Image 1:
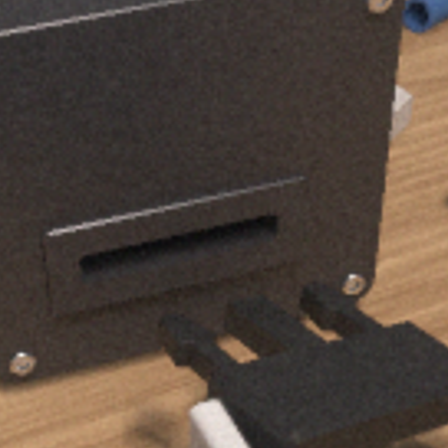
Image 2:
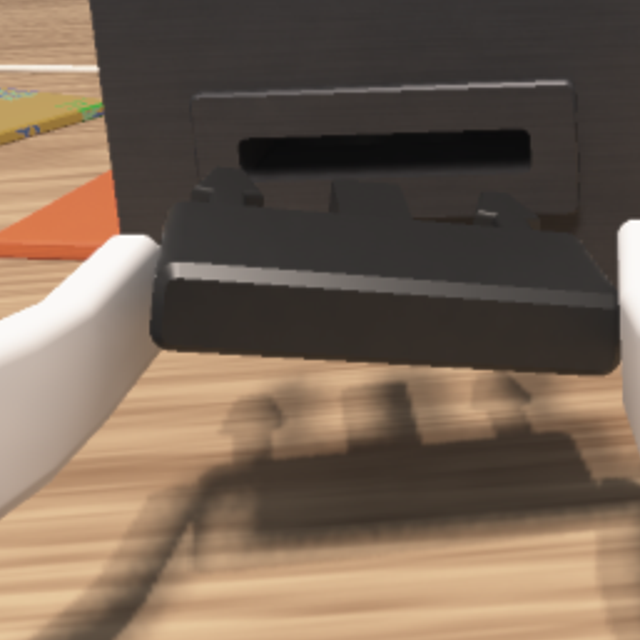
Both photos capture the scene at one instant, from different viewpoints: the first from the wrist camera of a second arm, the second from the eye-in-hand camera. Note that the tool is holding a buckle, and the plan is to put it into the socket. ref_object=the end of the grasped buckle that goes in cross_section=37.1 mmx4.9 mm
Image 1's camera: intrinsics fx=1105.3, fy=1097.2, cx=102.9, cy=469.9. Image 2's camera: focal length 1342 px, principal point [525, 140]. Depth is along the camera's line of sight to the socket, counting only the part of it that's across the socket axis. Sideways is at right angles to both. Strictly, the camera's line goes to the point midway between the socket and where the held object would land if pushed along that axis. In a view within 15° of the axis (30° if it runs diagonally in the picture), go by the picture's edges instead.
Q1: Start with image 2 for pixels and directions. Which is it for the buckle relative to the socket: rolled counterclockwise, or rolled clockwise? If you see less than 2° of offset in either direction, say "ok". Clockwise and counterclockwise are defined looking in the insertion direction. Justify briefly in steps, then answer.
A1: Across its leading end, its midline runs from [209, 187] to [508, 213]
Matched to the socket, that would run from [209, 217] to [510, 185]
So it's rolled about 12° clockwise
So: Clockwise
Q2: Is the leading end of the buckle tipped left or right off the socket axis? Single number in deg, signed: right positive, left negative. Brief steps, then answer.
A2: Leading end at [362, 201]
30 mm back along its center line: [391, 297]
If it were straight, that would be at [304, 301]
The difference has a component of 72.5 px right
At about 11.14 px/mm, that's 72.5 / 11.14 = 6.5 mm
Its rear end leans asin(6.5 / 30) = 13° that way, so its leading end points left
So: -13
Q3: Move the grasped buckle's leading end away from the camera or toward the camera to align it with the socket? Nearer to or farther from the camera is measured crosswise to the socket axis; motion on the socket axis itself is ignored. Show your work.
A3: Image 2: leading end at [362, 201], socket at [384, 155]
Image 1: leading end at [240, 310], socket at [180, 248]
Let g be the gap along the axis, d the offset away from image 2's camera, and s the offset to the right in image 2
s ≈ 0.6 mm
In image 2 it looks 5.5 mm out along the axis: 0.31 g + 0.95 d = 5.5
In image 1 it looks 14.1 mm out along the axis: 0.59 g + 0.38 d + 0.71 s = 14.1
Solving: g = 24.6 mm, d = -2.2 mm
So: Away
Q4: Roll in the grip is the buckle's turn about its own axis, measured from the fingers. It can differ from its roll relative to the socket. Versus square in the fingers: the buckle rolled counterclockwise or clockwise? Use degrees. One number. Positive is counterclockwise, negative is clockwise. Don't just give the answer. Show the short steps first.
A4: Across its leading end, its midline runs from [209, 187] to [508, 213]
Square in the fingers, that would run from [209, 217] to [510, 185]
So it's rolled about 12° clockwise
So: -12
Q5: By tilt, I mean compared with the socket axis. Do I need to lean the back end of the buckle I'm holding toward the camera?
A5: No.
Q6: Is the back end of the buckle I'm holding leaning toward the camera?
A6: Yes.
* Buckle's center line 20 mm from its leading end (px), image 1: [319, 369]
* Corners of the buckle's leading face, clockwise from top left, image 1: [159, 315], [320, 280], [314, 305], [155, 342]
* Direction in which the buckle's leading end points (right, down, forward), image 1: [-0.52, -0.55, 0.65]
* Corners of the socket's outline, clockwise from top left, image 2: [236, 138], [530, 128], [532, 173], [241, 182]
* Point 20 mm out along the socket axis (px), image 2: [356, 202]
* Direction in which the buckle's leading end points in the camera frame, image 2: [-0.20, -0.25, 0.95]
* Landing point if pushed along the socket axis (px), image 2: [396, 143]
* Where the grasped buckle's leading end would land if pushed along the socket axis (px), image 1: [189, 239]
